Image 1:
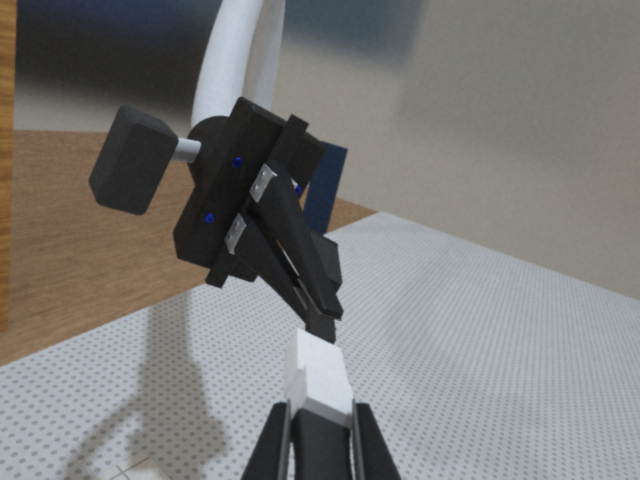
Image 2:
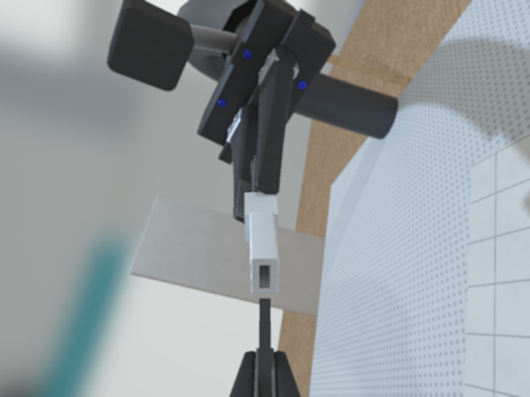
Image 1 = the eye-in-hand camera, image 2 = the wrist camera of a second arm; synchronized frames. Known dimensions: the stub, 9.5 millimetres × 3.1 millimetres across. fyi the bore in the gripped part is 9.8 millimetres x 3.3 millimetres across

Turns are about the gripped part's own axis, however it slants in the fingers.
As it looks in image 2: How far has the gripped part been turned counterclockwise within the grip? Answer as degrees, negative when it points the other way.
28
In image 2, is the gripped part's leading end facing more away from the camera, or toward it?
toward
